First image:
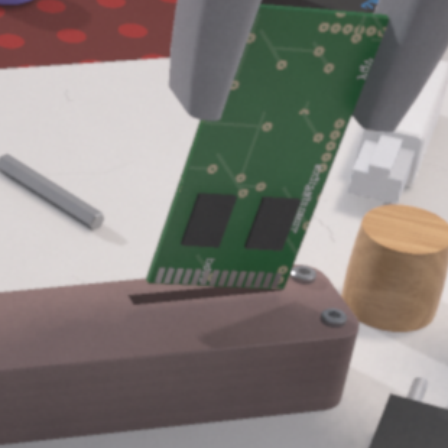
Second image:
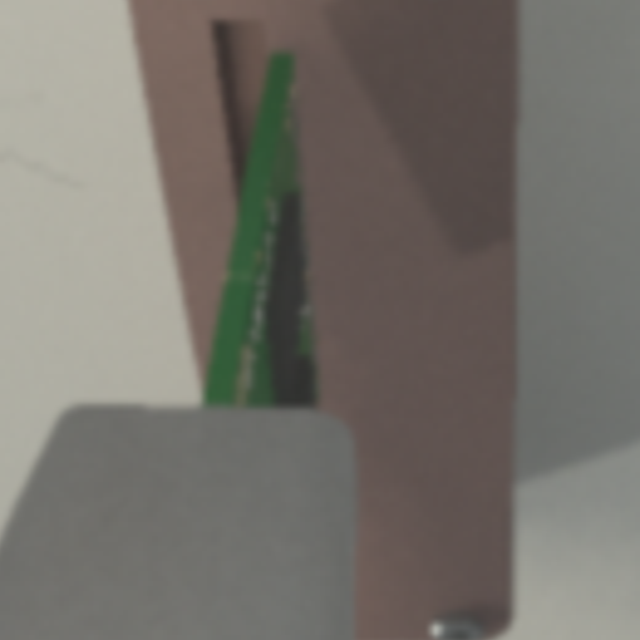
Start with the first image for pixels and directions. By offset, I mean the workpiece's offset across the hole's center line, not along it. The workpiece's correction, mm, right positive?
-2 mm
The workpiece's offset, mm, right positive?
2 mm
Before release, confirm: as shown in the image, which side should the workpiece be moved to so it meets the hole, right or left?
Left
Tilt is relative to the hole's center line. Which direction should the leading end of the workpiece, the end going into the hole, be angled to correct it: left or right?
right
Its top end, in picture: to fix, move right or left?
left
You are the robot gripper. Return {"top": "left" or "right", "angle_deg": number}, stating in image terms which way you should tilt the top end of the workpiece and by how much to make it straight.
{"top": "left", "angle_deg": 8}
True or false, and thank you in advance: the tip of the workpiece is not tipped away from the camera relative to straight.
True
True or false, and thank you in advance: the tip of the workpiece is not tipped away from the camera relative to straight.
True
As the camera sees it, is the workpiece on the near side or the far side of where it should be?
the near side
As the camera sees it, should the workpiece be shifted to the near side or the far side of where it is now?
the far side
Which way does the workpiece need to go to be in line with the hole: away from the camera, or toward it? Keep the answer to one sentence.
It needs to go away from the camera.
